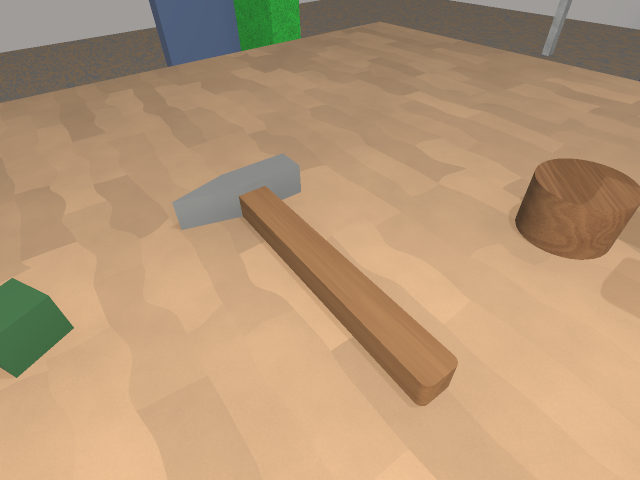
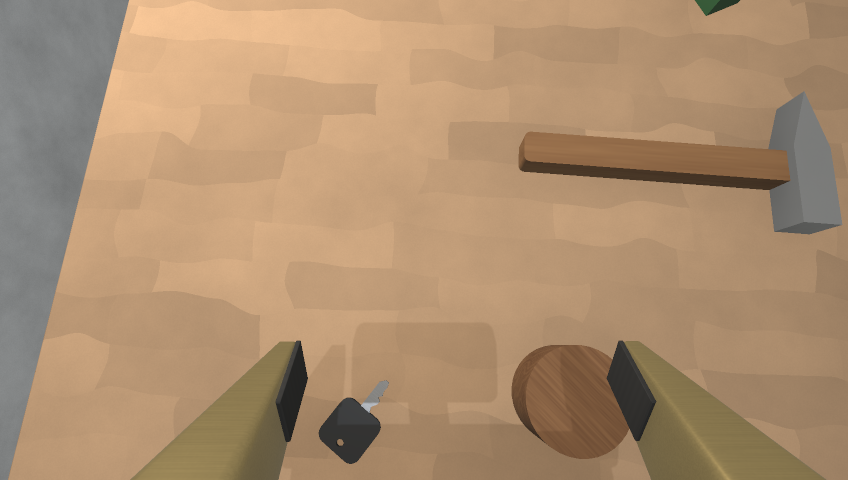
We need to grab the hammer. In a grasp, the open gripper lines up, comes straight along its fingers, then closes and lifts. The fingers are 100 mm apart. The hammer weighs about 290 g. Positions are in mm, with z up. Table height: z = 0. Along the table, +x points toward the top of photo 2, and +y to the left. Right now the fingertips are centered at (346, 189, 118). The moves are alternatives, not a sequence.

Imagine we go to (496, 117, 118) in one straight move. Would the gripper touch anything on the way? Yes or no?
No

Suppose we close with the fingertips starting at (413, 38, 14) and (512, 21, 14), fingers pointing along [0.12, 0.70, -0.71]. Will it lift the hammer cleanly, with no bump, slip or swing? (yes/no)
yes

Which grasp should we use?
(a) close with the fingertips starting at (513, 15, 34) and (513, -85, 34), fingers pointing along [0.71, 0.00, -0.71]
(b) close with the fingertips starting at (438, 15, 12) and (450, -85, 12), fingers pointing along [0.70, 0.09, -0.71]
(b)

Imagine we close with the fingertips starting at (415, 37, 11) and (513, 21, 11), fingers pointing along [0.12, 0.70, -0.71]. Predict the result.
It's held firmly, and lifts cleanly.

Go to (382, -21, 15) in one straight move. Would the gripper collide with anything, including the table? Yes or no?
No
